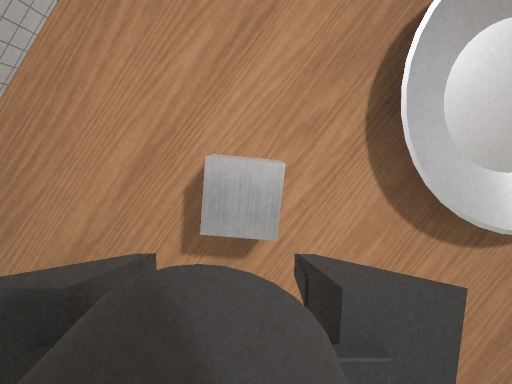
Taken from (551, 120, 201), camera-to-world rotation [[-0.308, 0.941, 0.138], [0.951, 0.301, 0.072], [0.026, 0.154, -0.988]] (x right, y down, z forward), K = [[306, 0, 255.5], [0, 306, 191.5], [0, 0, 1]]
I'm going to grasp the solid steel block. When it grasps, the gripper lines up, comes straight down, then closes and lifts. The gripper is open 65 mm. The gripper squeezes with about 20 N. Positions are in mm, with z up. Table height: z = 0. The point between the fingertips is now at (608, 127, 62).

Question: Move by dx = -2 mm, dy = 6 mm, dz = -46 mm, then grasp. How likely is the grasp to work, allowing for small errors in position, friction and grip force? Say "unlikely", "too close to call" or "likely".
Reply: too close to call
